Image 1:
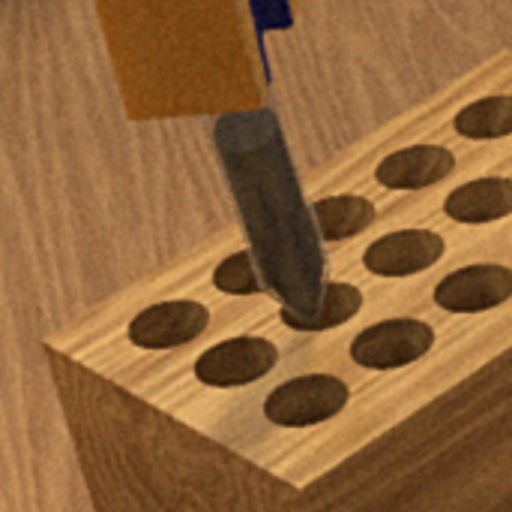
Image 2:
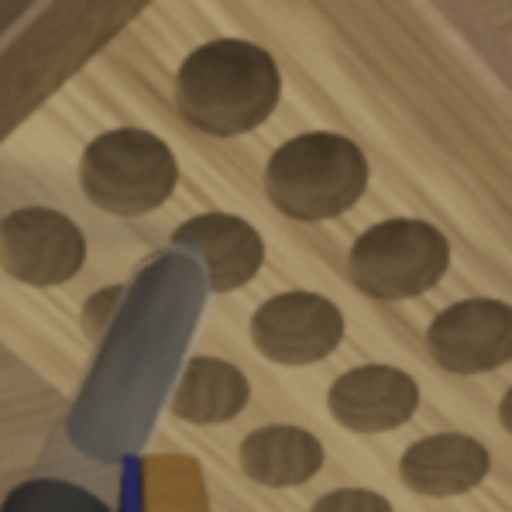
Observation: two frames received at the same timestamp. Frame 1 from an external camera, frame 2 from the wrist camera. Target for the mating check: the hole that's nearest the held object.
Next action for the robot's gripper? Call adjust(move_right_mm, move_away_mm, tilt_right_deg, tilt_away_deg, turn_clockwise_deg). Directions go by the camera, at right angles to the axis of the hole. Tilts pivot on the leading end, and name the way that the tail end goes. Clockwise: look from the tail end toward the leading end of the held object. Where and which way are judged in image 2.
adjust(3.0, 1.2, 12, 1, 0)
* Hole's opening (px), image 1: (321, 306)
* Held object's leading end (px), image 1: (310, 317)
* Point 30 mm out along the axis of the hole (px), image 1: (274, 124)
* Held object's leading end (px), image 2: (190, 246)
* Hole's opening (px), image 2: (214, 253)
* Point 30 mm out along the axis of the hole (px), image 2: (206, 409)
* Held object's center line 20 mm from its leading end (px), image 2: (147, 340)
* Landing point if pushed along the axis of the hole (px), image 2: (190, 244)
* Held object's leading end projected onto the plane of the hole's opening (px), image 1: (310, 319)
